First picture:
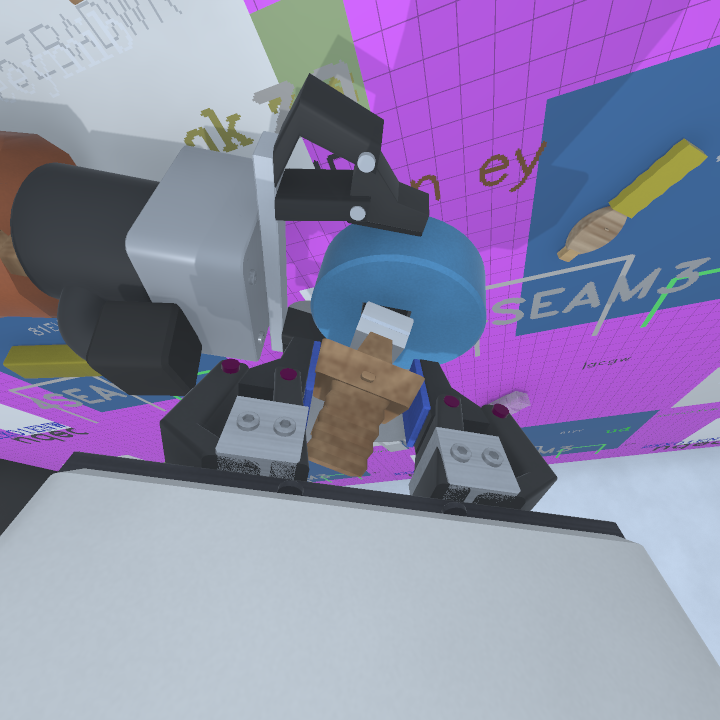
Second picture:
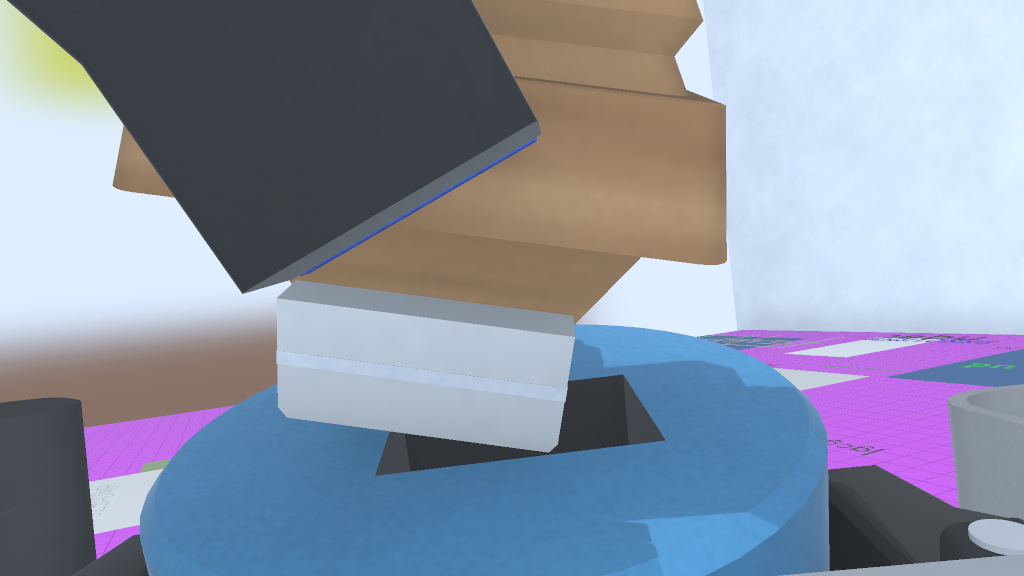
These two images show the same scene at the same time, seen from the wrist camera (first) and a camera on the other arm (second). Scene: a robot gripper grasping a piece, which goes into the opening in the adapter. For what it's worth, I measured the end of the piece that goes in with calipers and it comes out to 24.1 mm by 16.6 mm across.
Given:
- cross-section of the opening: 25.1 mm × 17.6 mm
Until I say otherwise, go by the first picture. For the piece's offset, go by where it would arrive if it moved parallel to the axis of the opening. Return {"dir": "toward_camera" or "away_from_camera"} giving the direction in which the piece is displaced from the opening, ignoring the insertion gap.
{"dir": "toward_camera"}
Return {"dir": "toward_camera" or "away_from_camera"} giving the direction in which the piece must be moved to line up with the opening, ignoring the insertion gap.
{"dir": "away_from_camera"}
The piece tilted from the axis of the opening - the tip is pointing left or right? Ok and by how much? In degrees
10.3 degrees right
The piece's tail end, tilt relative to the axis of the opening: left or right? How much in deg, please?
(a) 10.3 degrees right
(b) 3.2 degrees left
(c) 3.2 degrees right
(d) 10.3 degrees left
d
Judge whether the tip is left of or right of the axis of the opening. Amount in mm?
0.4 mm right
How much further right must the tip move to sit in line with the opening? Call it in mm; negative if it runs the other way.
-0.4
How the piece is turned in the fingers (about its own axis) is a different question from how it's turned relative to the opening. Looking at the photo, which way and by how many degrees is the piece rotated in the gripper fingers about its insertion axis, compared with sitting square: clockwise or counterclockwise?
counterclockwise, 1.9°
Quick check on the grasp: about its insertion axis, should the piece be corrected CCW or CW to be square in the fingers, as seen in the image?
CW
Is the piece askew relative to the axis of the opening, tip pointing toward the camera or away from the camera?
Toward
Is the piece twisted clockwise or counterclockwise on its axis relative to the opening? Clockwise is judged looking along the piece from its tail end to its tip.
Clockwise
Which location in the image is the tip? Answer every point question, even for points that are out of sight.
(383, 323)
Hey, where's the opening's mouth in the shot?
(382, 327)
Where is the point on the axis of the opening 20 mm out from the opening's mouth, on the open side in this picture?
(374, 372)
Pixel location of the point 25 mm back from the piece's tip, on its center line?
(360, 386)
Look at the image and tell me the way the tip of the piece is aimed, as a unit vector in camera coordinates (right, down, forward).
[0.34, -0.88, 0.33]
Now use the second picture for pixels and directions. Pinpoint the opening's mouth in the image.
(515, 418)
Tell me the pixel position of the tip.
(433, 390)
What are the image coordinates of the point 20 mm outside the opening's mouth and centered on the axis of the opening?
(492, 216)
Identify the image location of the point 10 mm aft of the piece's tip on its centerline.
(440, 295)
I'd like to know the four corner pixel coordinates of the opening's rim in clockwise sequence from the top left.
(399, 401), (623, 374), (665, 440), (375, 475)
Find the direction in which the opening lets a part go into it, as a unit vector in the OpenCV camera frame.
[0.11, 0.97, 0.20]
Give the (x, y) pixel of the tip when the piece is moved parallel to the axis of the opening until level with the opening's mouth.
(438, 427)
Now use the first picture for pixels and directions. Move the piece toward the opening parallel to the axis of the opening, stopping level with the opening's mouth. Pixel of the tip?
(385, 315)
